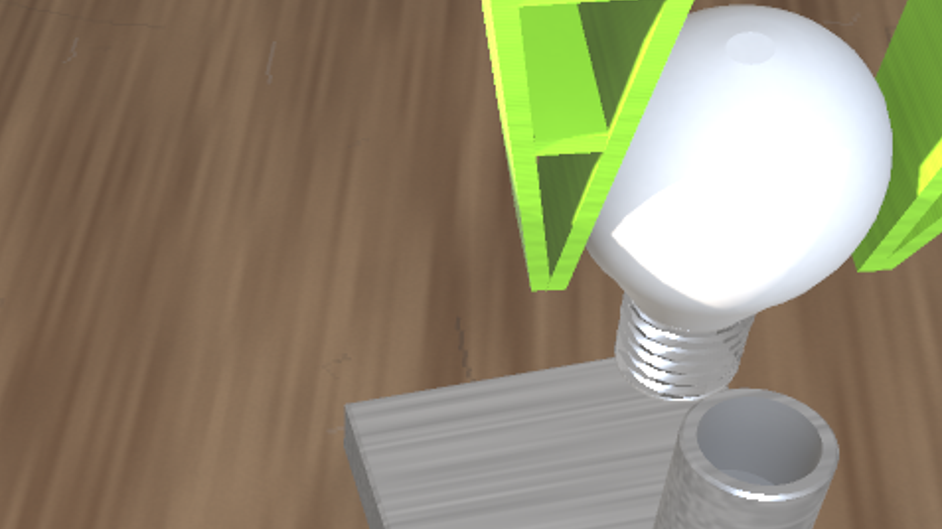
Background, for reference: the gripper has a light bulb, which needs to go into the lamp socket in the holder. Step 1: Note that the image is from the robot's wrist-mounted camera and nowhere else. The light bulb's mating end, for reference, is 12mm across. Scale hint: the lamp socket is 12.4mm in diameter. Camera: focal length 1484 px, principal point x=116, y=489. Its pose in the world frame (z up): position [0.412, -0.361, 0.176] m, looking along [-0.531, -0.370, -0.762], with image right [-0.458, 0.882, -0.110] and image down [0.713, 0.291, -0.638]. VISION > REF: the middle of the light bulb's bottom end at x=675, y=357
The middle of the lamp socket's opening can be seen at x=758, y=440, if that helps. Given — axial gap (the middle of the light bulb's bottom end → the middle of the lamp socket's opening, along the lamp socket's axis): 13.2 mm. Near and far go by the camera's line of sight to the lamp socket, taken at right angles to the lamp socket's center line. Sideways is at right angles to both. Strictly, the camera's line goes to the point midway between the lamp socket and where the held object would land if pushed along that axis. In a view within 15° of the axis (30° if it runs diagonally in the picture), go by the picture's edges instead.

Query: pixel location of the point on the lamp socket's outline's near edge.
x=747, y=482

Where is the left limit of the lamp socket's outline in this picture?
x=697, y=425

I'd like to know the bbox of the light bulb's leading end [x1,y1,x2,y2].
[614, 311, 737, 404]

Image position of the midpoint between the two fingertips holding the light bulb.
x=699, y=238

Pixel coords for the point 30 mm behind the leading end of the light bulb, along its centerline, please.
x=728, y=137

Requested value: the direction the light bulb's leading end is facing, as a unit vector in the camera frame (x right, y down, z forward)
[0.17, 0.52, 0.83]

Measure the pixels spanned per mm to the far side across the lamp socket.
7.0

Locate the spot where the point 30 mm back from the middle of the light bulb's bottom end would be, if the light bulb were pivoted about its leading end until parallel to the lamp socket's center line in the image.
x=739, y=102

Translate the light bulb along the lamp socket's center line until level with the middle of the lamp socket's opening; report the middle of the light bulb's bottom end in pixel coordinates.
x=653, y=445

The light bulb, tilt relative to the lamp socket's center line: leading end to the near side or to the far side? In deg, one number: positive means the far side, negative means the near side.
8

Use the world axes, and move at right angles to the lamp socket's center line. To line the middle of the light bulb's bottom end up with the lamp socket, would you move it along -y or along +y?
+y

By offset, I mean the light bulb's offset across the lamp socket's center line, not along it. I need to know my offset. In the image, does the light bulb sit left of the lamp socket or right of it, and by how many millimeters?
Left of it, 9.8 mm

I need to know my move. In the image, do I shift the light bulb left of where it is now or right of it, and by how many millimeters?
Right of it, 9.8 mm

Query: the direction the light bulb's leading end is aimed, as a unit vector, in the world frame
[-0.15, -0.01, -0.99]

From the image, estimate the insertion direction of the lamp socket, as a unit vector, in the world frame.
[0.00, 0.00, -1.00]

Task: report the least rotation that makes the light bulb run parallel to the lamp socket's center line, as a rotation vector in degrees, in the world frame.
[0, -8, 0]

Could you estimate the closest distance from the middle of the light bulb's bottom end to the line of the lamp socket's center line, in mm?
10.7 mm
